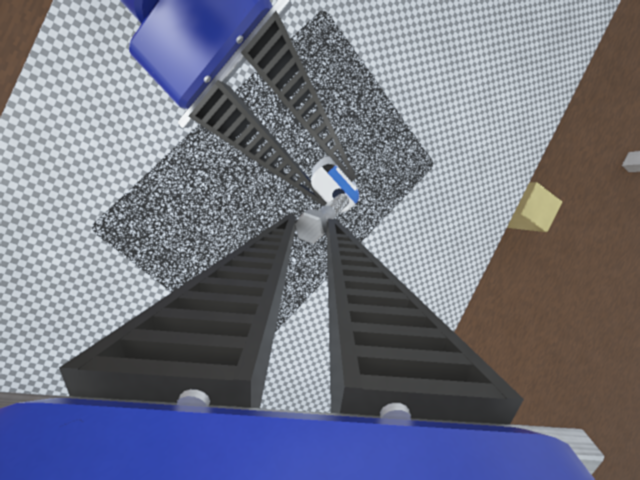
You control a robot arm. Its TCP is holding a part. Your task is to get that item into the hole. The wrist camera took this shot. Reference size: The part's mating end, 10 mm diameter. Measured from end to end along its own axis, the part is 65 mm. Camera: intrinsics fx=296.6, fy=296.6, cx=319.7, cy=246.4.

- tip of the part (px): (343, 200)
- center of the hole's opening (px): (338, 194)
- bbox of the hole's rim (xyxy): [332, 188, 345, 201]
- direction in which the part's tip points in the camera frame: [0.35, -0.37, 0.86]
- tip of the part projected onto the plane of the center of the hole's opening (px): (342, 196)
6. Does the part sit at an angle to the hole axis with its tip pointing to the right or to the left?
right
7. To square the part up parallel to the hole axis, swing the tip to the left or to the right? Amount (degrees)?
20 degrees left
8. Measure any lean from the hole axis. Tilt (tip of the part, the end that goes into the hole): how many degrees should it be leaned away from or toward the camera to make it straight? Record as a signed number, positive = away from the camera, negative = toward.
-6°
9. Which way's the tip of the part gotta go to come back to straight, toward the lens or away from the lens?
Toward
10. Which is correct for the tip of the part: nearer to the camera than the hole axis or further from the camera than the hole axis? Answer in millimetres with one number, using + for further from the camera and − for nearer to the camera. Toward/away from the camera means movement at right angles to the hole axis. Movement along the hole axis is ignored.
1.5
